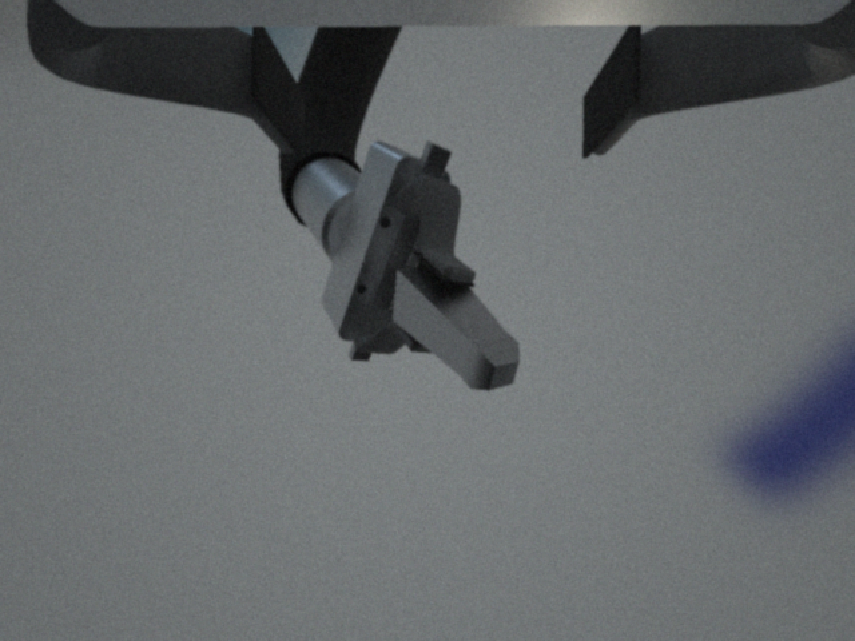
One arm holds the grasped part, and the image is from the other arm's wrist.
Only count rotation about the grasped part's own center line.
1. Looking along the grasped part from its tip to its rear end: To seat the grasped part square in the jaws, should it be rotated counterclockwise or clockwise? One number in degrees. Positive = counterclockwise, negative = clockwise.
-17
